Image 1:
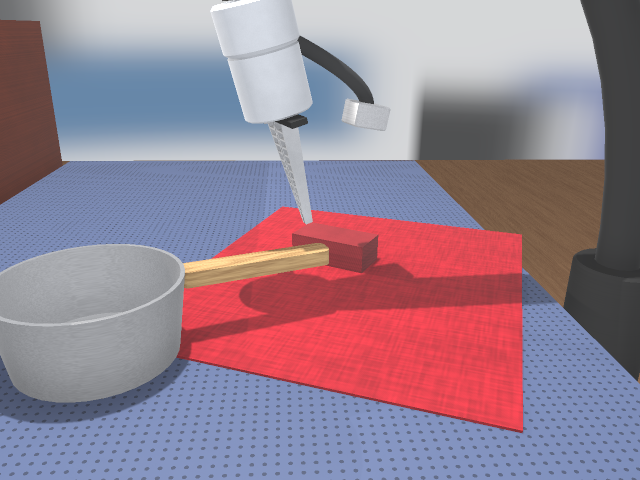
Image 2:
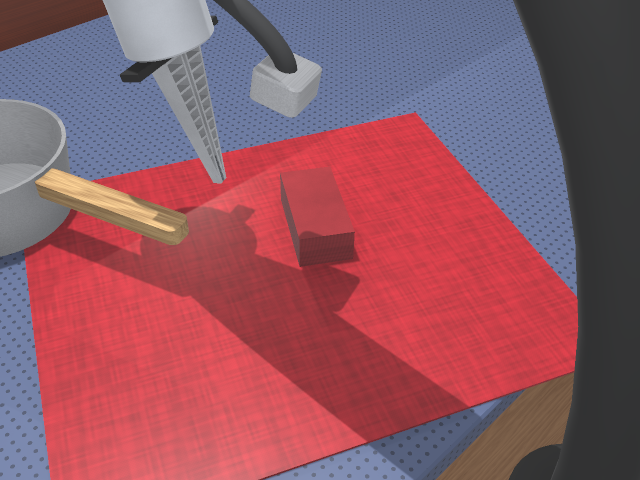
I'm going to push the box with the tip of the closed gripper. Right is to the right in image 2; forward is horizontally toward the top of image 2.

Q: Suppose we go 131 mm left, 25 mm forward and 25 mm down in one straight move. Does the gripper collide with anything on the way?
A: Yes.
